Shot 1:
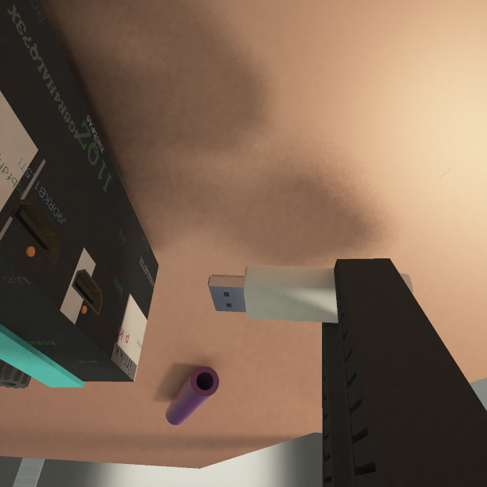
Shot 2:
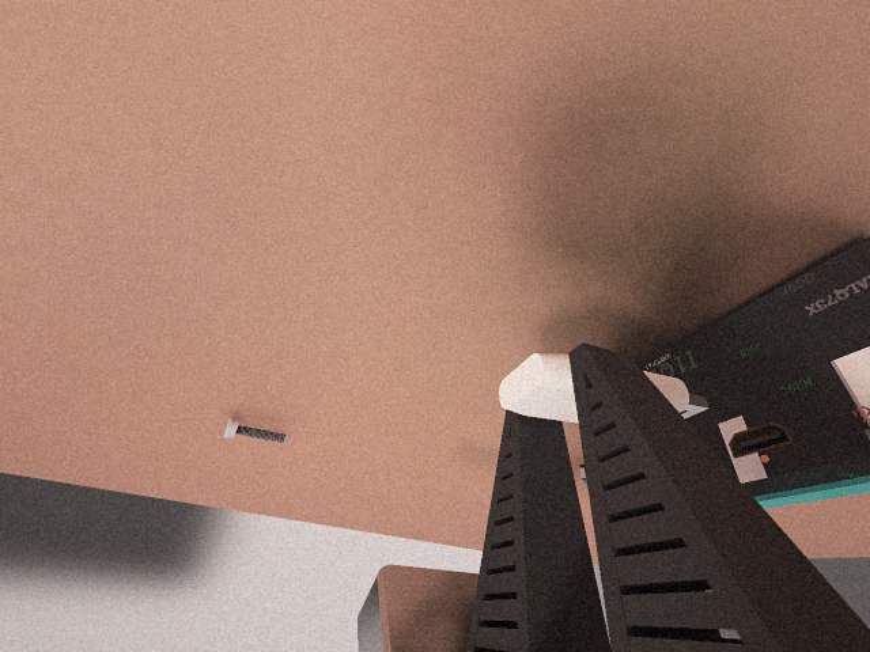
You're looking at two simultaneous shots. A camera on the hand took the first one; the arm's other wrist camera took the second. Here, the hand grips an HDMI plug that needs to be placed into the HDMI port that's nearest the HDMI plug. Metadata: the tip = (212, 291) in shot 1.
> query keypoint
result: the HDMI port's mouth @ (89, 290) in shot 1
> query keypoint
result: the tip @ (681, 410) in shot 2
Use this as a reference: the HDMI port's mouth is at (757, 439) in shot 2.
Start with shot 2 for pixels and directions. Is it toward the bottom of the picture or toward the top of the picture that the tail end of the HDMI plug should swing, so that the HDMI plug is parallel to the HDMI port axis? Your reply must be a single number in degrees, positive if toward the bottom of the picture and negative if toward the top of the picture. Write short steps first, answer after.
Tip at (681, 410)
30 mm back along its center line: (585, 393)
If it were straight, that would be at (584, 386)
The difference has a component of 6.8 px toward the bottom of the picture
At about 4.42 px/mm, that's 6.8 / 4.42 = 1.5 mm
Its tail end leans asin(1.5 / 30) = 3° that way, so its tip points toward the top of the picture
Answer: -3
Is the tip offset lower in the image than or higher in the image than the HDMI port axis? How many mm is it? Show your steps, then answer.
Tip at (681, 410), HDMI port at (757, 439)
Gap along the axis ≈ 31.7 mm
Pushed straight in, it lands at (766, 431)
Its miss has a component of 9.5 px toward the top of the picture
Scale that way ≈ 3.62 px/mm
Offset = 9.5 / 3.62 = 2.6 mm
Answer: 2.6 mm higher
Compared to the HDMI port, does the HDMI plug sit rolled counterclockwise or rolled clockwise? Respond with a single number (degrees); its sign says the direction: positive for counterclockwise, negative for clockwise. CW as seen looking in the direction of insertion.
2
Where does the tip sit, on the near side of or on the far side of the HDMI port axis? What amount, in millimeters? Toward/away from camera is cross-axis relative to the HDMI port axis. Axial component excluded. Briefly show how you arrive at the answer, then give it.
Shot 2: tip at (681, 410), HDMI port at (757, 439)
Shot 1: tip at (212, 291), HDMI port at (89, 290)
Let g be the gap along the axis, d the offset away from shot 2's camera, and s the offset downward in shot 2
s ≈ -2.6 mm
In shot 2 it looks 15.3 mm out along the axis: 0.53 g + 0.85 d + 0.01 s = 15.3
In shot 1 it looks 29.6 mm out along the axis: 0.89 g - 0.21 d - 0.41 s = 29.6
Solving: g = 31.7 mm, d = -1.7 mm
Answer: 1.7 mm to the near side
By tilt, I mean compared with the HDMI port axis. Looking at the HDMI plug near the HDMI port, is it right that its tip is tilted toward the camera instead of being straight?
No
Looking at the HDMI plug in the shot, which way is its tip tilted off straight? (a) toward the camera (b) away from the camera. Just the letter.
b
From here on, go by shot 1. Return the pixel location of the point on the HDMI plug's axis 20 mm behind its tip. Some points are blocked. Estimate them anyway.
(289, 294)
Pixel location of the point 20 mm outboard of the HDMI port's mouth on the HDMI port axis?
(165, 290)
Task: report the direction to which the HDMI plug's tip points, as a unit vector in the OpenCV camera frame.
[-0.99, -0.03, 0.10]
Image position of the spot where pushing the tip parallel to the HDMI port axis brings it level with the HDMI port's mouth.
(95, 292)
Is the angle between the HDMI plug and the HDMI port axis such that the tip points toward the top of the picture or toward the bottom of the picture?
up
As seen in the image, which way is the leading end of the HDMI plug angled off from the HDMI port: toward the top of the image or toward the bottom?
top
